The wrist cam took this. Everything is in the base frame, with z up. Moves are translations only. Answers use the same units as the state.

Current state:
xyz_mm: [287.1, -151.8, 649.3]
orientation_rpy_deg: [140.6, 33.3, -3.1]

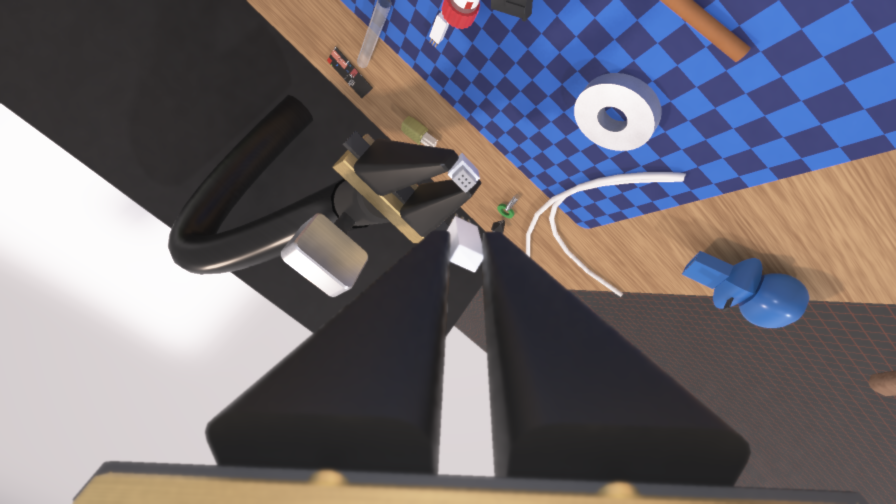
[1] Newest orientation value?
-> [140.6, 33.3, -3.1]
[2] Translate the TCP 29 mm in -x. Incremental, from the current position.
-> [-29.0, 0.0, 0.0]
